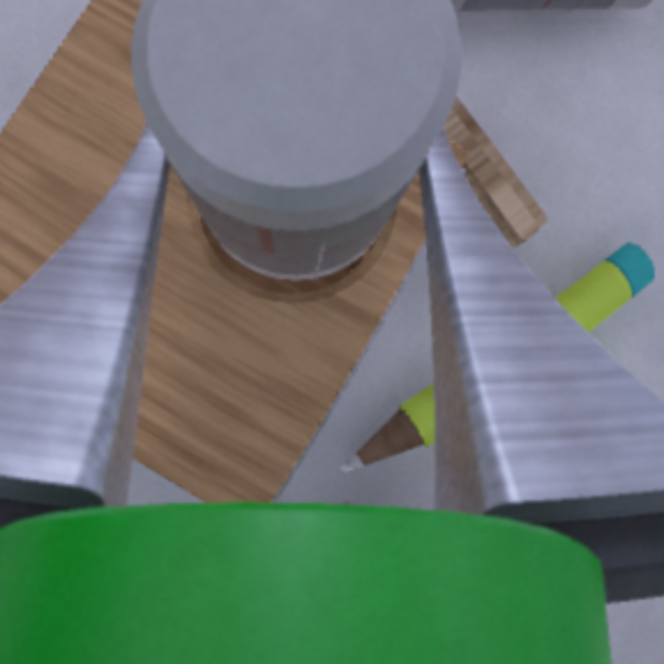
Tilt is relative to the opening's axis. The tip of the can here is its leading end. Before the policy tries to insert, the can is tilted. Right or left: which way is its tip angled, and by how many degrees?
Right, 3 degrees
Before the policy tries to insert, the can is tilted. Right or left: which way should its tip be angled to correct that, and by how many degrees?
Left, 3 degrees
